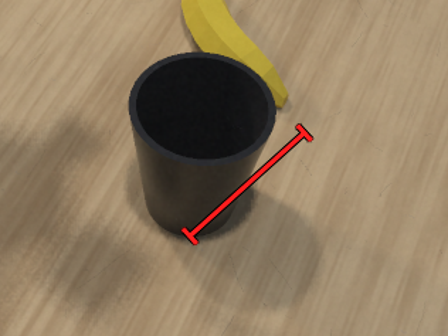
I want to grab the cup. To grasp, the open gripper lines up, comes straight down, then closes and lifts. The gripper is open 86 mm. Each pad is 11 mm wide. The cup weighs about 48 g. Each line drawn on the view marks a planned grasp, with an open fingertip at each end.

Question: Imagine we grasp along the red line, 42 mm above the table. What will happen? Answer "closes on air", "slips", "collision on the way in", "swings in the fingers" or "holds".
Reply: slips
